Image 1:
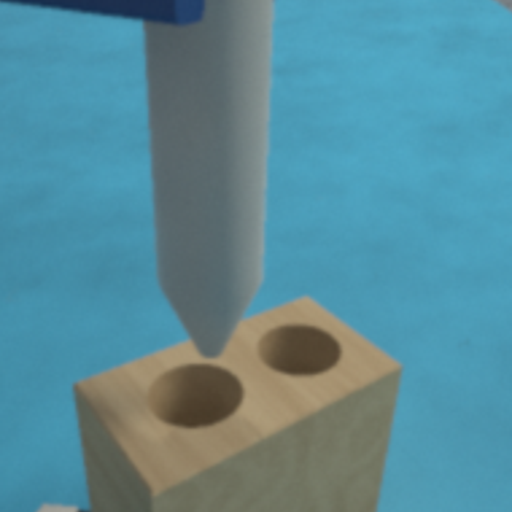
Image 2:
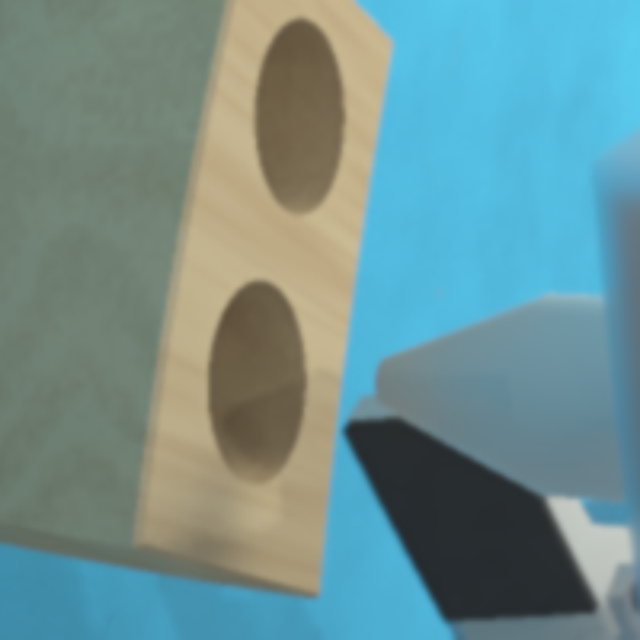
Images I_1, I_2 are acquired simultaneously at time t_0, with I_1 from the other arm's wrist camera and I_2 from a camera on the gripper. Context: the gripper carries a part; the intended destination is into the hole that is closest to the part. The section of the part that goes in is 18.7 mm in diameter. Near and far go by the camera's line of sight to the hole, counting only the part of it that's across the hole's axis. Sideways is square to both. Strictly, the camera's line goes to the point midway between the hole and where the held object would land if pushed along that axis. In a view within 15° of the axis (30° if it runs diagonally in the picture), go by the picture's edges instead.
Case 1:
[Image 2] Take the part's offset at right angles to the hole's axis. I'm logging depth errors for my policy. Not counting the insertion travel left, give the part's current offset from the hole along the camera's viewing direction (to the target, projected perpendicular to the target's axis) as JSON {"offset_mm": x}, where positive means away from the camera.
{"offset_mm": 3}

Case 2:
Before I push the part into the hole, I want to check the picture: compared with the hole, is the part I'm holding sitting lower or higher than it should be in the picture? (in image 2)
higher

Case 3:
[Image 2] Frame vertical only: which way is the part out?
Toward the top
